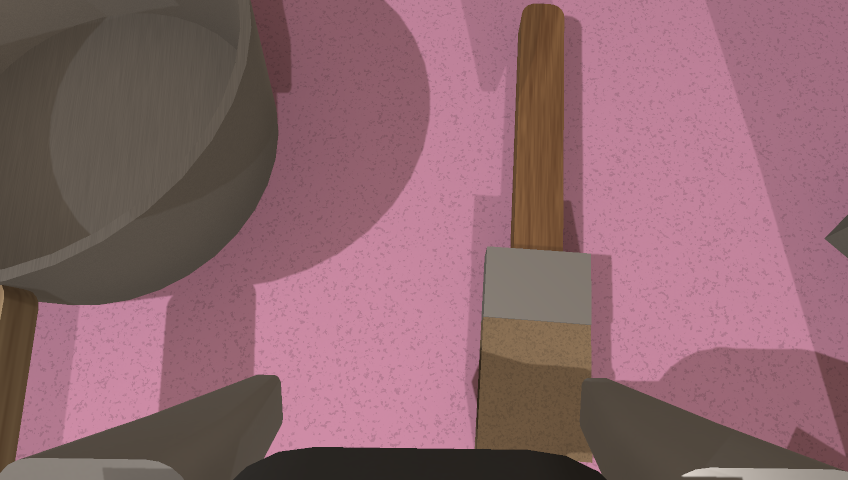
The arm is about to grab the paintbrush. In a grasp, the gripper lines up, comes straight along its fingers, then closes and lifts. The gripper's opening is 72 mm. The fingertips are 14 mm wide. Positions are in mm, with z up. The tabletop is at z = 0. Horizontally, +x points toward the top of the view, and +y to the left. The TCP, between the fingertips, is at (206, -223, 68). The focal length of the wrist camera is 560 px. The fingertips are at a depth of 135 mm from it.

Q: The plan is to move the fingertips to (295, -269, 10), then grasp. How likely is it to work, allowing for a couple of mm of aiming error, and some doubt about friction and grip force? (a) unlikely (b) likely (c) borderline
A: b

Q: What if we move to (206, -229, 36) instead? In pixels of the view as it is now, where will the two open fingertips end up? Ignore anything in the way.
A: (332, 405) and (576, 408)

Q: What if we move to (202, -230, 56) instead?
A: (320, 420) and (598, 423)
